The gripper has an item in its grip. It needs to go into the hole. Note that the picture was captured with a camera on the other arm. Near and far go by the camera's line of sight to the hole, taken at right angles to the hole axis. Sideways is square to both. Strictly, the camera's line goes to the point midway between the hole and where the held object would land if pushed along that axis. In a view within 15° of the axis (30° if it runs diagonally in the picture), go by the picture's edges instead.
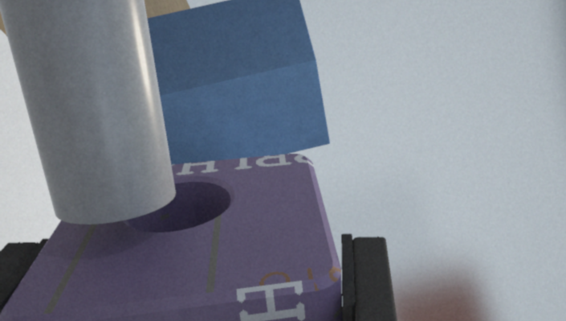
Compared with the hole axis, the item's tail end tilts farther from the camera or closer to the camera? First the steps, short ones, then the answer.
If it were straight, the item would be seen about 63° from end-on
It's seen about 71° from end-on
Its tail end leans 71 - 63 = 8° farther from the camera, so its tip points closer to the camera
So: farther
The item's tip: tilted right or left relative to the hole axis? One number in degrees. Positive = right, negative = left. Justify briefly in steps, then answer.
Tip at (117,200)
30 mm back along its center line: (77,10)
If it were straight, that would be at (61,13)
The difference has a component of 14.3 px right
At about 7.85 px/mm, that's 14.3 / 7.85 = 1.8 mm
Its tail end leans asin(1.8 / 30) = 3° that way, so its tip points left
So: -3
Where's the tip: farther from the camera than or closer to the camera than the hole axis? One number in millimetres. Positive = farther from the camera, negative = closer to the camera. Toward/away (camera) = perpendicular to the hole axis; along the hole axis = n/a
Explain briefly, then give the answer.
Tip at (117,200), hole at (179,201)
Gap along the axis ≈ 5.5 mm
Pushed straight in, it lands at (125,227)
Its miss has a component of 13.4 px closer to the camera
Scale that way ≈ 2.65 px/mm
Offset = 13.4 / 2.65 = 5.1 mm
So: -5.1
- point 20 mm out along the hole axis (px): (156,100)
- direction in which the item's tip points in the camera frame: [0.03, 0.93, 0.36]
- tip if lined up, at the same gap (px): (173,175)
